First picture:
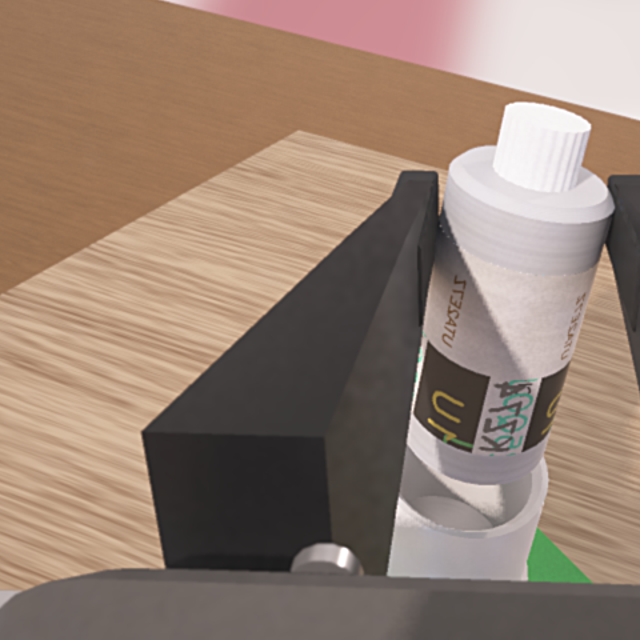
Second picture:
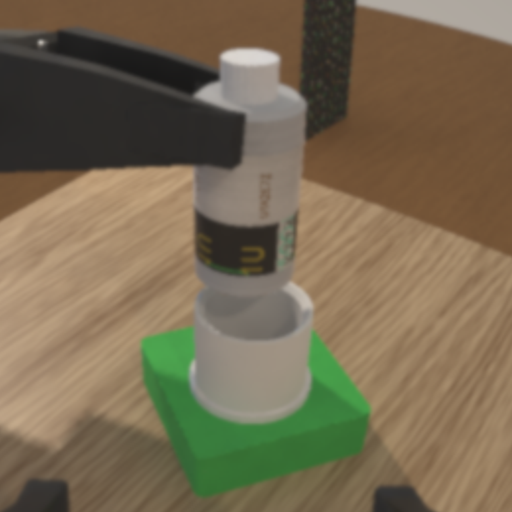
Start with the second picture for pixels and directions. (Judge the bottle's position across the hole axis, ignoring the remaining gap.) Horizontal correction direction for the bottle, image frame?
right

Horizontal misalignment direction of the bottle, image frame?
left

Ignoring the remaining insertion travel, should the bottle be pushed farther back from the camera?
No.

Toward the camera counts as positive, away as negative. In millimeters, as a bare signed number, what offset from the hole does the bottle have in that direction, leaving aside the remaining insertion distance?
-1.8

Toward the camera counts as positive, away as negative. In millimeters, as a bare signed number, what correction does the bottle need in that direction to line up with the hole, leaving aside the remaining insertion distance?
1.8
